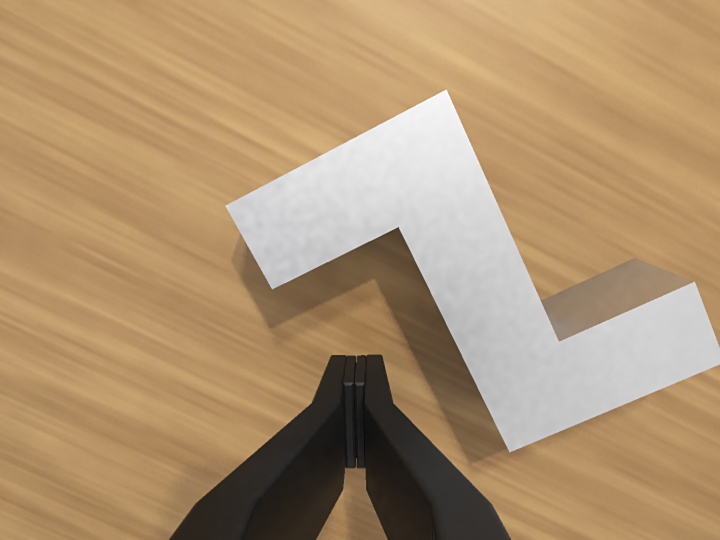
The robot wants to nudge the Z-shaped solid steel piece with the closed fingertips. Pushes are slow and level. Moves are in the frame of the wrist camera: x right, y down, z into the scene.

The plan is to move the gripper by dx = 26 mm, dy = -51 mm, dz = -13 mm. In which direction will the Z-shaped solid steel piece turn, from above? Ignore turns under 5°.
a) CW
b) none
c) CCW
a
